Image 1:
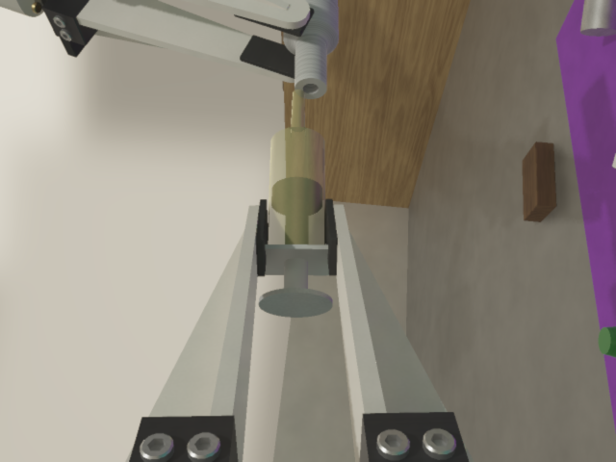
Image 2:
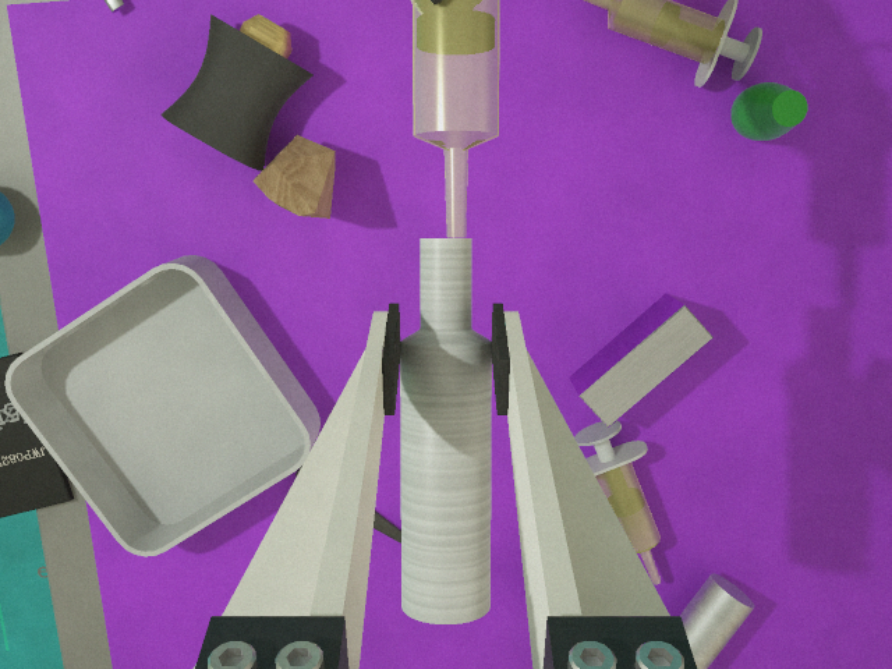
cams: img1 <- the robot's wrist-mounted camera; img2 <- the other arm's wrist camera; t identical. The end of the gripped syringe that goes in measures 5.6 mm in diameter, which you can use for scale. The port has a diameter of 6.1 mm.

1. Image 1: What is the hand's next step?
Shift the gripped syringe 5 mm right and 2 mm toward the camera. Then guide it straight in.
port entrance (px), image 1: [310, 88]
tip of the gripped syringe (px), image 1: [298, 93]
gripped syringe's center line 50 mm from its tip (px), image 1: [296, 206]
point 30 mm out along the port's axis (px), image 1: [310, 154]
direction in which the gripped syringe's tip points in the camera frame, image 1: [0.00, -0.89, 0.45]
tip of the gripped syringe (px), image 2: [456, 237]
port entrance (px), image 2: [446, 238]
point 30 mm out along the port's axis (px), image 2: [446, 109]
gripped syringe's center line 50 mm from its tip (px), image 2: [455, 16]
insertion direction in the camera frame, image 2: [0.00, 0.99, 0.11]
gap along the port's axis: 0 mm
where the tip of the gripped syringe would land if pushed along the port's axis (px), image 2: [456, 238]
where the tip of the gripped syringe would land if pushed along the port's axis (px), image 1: [298, 92]
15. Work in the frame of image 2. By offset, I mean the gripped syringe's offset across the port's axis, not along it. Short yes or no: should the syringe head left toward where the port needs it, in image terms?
Yes
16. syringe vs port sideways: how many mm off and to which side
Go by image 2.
2 mm, right
